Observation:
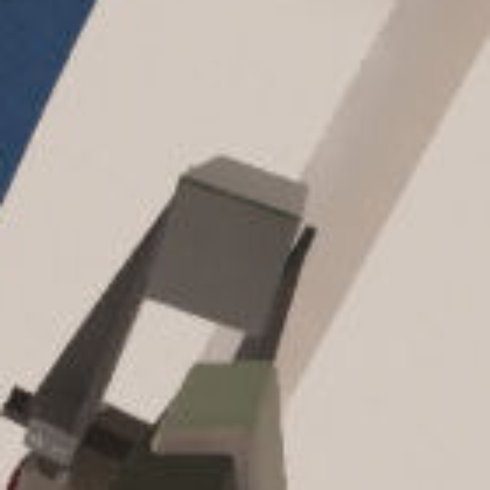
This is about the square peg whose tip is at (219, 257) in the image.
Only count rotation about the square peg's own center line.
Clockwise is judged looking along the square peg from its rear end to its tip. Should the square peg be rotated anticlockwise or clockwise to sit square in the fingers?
Anticlockwise
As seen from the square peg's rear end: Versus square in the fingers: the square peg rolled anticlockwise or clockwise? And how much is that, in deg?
7 deg clockwise
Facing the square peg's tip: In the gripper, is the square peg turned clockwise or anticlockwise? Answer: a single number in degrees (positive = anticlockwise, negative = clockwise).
7
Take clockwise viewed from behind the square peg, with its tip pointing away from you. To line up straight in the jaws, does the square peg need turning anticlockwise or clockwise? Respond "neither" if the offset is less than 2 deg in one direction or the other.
Anticlockwise
